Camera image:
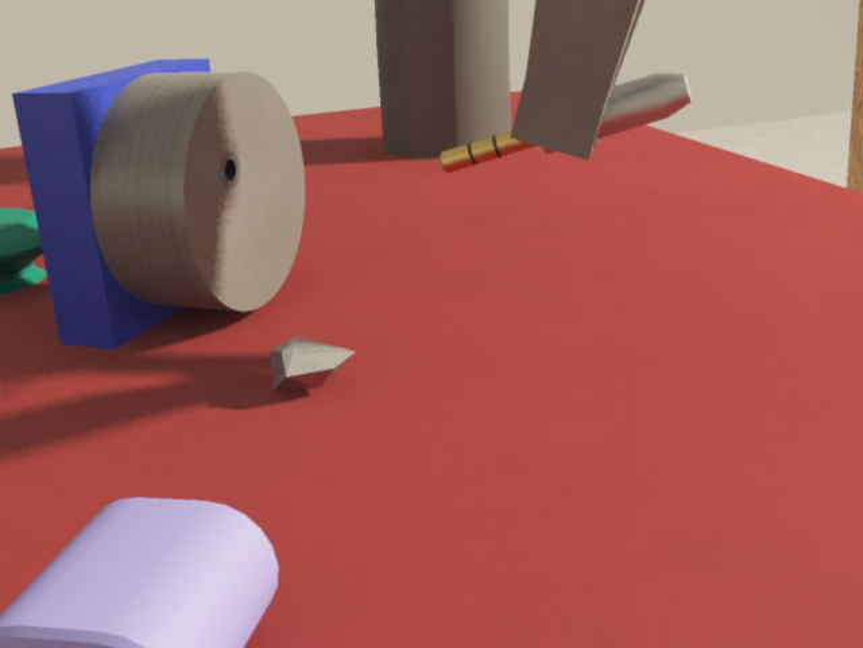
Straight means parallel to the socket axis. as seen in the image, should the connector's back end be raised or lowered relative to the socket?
it should be lowered.
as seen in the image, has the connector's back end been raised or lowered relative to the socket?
it's been raised.
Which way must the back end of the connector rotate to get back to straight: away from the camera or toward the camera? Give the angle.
Toward the camera, 3°
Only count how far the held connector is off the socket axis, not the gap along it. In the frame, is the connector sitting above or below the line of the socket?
Above
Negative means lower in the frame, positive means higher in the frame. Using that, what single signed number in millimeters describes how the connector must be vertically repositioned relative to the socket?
-3.0 mm
